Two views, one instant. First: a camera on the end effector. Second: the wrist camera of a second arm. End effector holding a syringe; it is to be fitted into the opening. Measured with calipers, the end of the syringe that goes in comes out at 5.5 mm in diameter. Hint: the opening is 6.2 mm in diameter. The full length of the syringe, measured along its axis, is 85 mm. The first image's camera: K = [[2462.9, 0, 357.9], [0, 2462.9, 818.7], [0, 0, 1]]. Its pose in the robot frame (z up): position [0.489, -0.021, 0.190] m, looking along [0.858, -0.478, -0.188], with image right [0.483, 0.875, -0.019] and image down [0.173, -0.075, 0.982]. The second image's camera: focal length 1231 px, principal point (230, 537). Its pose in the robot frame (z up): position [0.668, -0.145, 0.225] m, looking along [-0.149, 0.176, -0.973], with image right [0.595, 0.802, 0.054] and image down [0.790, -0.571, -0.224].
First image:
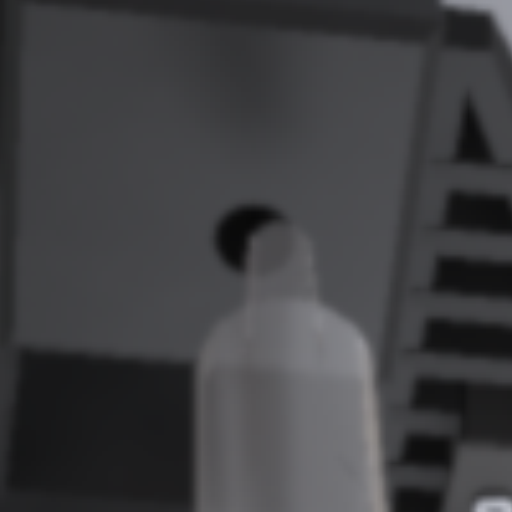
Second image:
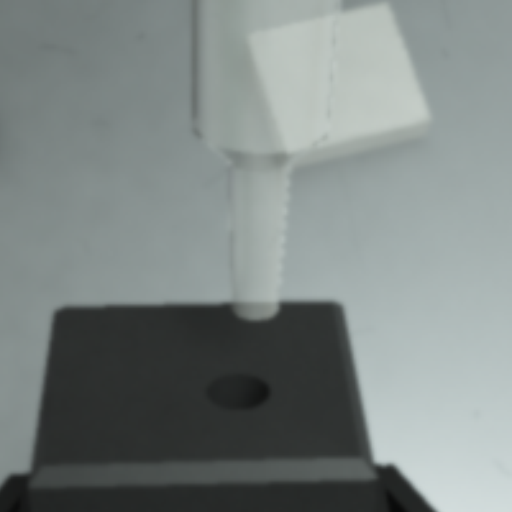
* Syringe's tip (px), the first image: (279, 249)
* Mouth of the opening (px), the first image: (254, 240)
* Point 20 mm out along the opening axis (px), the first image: (249, 384)
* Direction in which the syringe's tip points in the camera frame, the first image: [-0.04, -0.66, 0.75]
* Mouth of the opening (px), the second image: (238, 391)
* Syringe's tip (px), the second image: (254, 308)
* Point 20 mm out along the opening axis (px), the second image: (237, 199)
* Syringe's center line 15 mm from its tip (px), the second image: (259, 156)
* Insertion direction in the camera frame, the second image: [0.01, 0.76, 0.65]
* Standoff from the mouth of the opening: 7.2 mm
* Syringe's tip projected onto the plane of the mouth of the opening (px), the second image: (253, 371)
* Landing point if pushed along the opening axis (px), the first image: (280, 201)
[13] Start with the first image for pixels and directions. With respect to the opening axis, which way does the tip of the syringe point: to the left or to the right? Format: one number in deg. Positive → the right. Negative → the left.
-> -2
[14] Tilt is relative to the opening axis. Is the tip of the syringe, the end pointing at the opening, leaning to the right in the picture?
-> No
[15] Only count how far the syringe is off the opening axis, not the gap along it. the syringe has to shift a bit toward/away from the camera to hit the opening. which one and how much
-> away, 3.4 mm
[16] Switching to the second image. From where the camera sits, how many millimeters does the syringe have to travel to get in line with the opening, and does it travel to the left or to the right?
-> 1.5 mm, to the left
